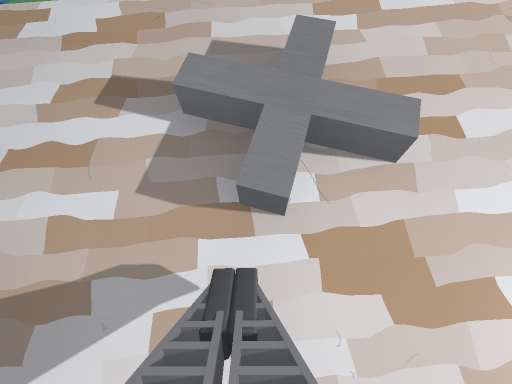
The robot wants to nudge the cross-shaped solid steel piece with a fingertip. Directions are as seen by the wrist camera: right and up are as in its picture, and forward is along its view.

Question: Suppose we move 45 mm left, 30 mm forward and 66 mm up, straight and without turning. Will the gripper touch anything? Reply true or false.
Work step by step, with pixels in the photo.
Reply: Path of the gripper's tip: (236, 280) to (149, 127)
Height above the table: 15 mm to 15 mm
Nothing is in the way.
Answer: false
